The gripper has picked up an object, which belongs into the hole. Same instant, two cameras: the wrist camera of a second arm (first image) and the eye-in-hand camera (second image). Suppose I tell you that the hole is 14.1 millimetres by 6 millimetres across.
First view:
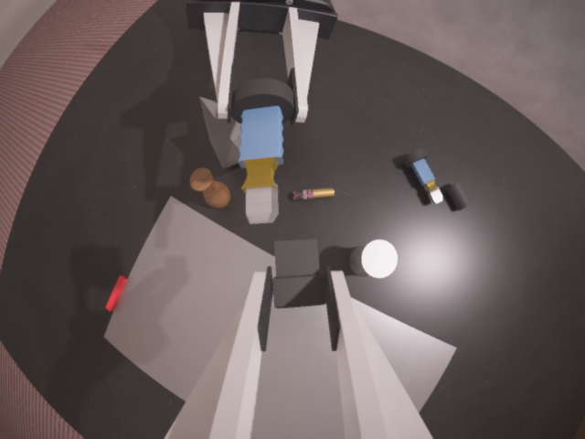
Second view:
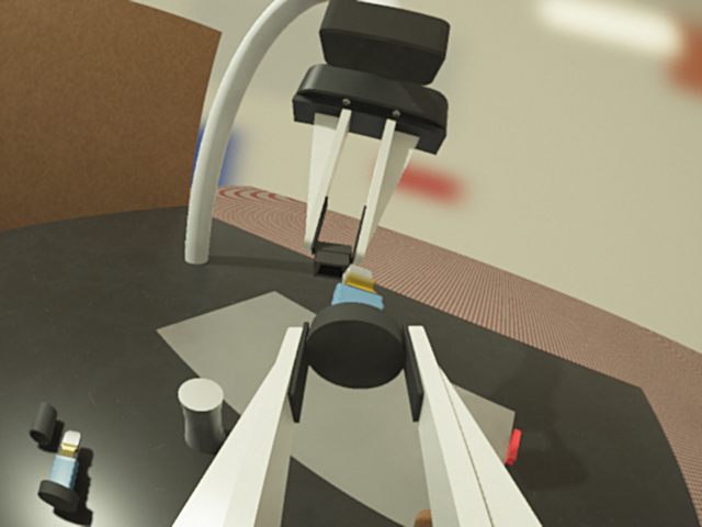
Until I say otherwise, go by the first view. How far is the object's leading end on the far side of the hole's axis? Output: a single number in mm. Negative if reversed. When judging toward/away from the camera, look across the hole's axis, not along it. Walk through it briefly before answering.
The first view: tip at (260, 222), hole at (294, 241)
The second view: tip at (359, 271), hole at (330, 270)
Let g be the gap along the axis, d the offset away from the first view's camera, and s the offset to the right in the first view
s ≈ -13.6 mm
In the first view it looks 8.6 mm out along the axis: 0.99 g - 0.17 d - 0.01 s = 8.6
In the second view it looks -2.0 mm out along the axis: 0.41 g + 0.91 d = -2.0
Solving: g = 7.6 mm, d = -5.6 mm
=> -5.6
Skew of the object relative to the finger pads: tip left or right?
Left
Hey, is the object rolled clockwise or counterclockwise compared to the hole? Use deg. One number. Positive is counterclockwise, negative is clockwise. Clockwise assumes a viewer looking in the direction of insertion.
-10
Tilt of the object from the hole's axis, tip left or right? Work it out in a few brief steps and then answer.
Tip at (260, 222)
50 mm back along its center line: (261, 119)
If it were straight, that would be at (257, 119)
The difference has a component of 4.1 px right
At about 2.11 px/mm, that's 4.1 / 2.11 = 1.9 mm
Its back end leans asin(1.9 / 50) = 2° that way, so its tip points left
=> Left
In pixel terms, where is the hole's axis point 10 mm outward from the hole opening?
(293, 217)
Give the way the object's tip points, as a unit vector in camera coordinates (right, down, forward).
[0.03, 0.97, -0.26]
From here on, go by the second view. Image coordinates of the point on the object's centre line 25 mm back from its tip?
(358, 295)
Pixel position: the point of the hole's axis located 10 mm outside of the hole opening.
(329, 279)
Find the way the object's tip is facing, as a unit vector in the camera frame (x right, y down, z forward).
[0.04, -0.38, 0.92]
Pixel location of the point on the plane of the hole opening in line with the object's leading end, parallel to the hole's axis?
(359, 264)
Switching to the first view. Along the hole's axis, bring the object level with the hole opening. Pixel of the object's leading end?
(261, 240)
